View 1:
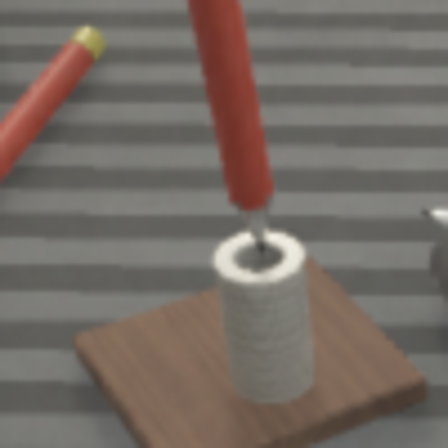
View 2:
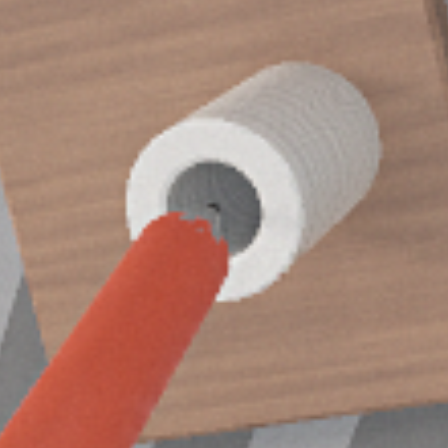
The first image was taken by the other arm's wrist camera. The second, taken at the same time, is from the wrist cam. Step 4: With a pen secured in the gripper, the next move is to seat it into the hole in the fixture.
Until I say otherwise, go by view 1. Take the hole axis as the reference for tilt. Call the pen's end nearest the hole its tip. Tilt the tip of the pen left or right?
Left
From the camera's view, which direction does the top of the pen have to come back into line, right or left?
Right
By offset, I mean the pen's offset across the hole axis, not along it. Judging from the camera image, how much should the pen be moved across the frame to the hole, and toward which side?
0.9 mm toward the left
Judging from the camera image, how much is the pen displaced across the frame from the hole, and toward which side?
0.9 mm toward the right
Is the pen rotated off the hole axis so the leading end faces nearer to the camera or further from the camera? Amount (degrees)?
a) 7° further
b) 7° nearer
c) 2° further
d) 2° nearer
a
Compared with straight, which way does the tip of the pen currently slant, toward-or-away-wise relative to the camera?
Away from the camera
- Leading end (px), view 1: [262, 252]
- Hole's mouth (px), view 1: [258, 256]
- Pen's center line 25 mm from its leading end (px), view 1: [243, 155]
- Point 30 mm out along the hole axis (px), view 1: [243, 126]
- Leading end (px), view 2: [213, 207]
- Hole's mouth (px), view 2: [212, 212]
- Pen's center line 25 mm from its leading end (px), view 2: [159, 294]
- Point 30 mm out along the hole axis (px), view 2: [107, 293]
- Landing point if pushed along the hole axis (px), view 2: [217, 204]
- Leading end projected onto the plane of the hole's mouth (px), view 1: [263, 256]
